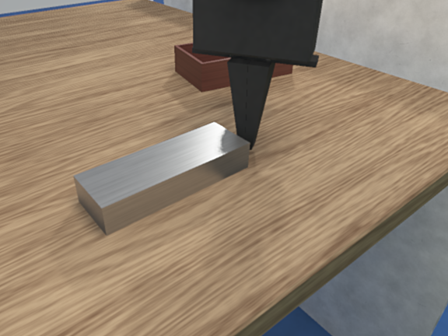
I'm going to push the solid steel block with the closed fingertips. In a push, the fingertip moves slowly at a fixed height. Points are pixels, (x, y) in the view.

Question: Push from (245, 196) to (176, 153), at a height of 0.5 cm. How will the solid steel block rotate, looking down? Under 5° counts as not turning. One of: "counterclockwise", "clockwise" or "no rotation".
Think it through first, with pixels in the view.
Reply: In the view, it goes mostly left.
The center of mass is at (168, 171). Projected to the push's height, it's at (168, 179).
The push's line passes above the center of mass.
Pushing left, above the center of mass, turns it counterclockwise.
Answer: counterclockwise
